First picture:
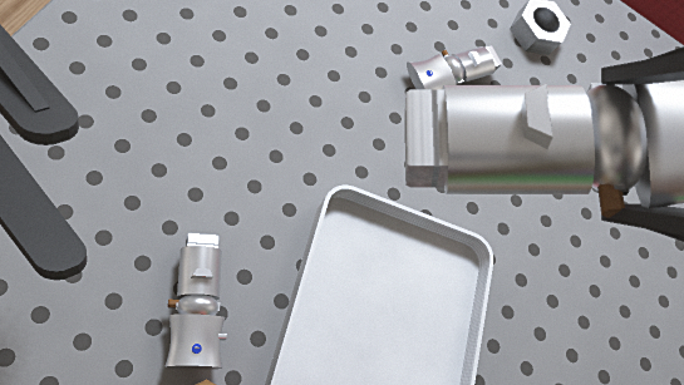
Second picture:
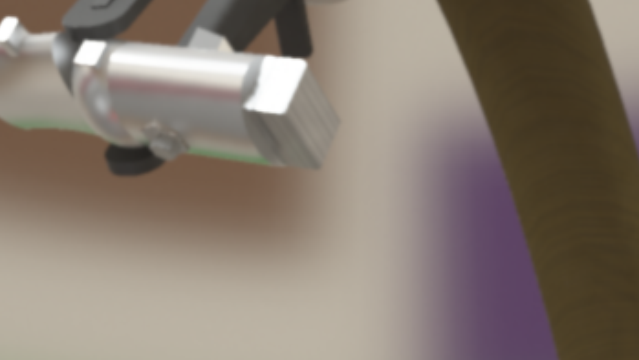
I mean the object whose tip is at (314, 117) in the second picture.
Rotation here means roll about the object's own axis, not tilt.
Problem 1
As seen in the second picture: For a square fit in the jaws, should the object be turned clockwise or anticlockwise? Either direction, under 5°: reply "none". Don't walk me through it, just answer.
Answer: Clockwise
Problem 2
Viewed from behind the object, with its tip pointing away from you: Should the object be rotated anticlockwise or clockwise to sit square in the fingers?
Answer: Anticlockwise
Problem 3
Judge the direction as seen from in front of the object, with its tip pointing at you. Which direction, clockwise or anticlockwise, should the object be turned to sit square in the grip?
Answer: Clockwise
